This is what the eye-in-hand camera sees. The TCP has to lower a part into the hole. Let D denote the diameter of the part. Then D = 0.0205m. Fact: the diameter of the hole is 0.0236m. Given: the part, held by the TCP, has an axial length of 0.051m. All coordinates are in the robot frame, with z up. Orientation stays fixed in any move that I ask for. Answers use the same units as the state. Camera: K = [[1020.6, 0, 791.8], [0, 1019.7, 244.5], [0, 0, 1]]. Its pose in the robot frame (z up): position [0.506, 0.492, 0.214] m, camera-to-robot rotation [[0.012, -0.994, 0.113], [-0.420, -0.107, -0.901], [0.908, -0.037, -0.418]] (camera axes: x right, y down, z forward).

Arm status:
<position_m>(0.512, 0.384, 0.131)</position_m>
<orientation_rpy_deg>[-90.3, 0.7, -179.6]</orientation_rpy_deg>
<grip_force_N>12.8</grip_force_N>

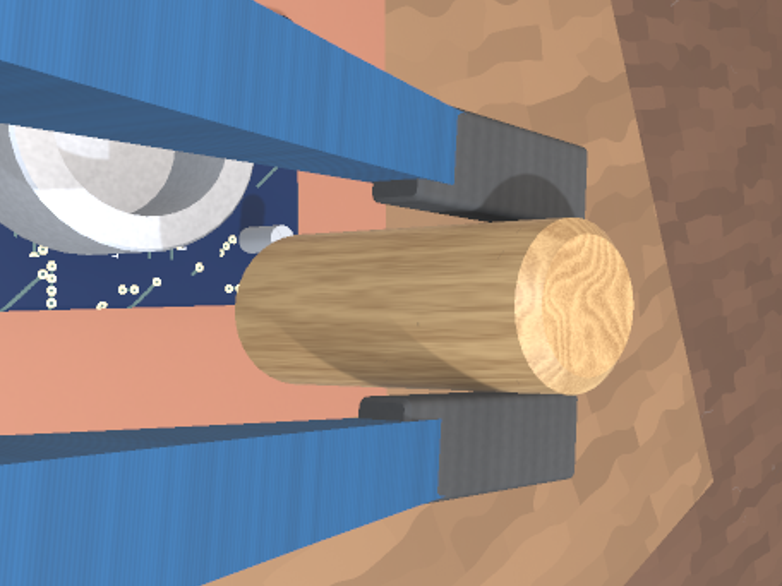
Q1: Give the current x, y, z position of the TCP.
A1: (0.512, 0.384, 0.131)
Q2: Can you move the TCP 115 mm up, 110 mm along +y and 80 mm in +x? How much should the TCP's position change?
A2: (0.080, 0.110, 0.115)
